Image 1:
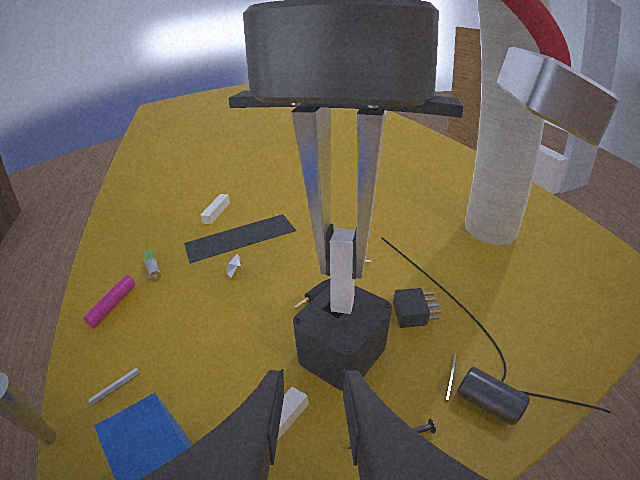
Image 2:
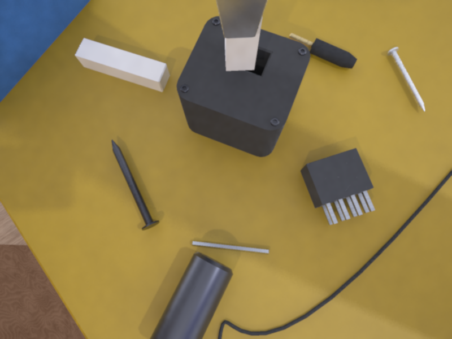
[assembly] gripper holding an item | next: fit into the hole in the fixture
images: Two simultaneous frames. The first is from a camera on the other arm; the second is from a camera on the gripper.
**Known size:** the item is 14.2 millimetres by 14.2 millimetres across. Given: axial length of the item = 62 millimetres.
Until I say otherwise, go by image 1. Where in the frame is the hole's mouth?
(336, 307)
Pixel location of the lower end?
(342, 306)
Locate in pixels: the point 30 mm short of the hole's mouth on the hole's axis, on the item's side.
(336, 277)
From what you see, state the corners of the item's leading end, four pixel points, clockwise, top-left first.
(335, 299), (352, 301), (349, 313), (332, 311)
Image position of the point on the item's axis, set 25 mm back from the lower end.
(343, 280)
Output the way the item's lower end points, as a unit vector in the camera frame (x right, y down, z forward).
[0.03, 0.82, 0.57]
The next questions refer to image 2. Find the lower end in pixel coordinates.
(239, 58)
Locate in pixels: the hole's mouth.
(253, 59)
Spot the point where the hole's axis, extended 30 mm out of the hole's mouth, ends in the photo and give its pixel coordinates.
(258, 21)
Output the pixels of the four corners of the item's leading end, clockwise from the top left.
(226, 48), (250, 47), (252, 69), (227, 70)
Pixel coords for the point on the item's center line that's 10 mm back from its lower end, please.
(240, 46)
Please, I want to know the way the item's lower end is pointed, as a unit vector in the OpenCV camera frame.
[0.00, 0.24, 0.97]
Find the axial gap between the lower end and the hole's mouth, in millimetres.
11.0
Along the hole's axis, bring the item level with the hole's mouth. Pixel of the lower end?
(238, 70)
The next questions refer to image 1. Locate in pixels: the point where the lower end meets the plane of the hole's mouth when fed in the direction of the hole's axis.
(342, 316)
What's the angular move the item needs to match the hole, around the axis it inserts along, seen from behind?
24 degrees clockwise
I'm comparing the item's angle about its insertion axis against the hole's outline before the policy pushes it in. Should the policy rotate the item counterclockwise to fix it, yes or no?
No.
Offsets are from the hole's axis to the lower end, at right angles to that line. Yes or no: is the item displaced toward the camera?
Yes
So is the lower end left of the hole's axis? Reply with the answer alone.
no
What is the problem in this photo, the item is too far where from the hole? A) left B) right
B
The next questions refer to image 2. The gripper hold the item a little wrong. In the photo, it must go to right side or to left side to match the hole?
Right side
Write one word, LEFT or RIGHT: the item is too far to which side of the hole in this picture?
LEFT
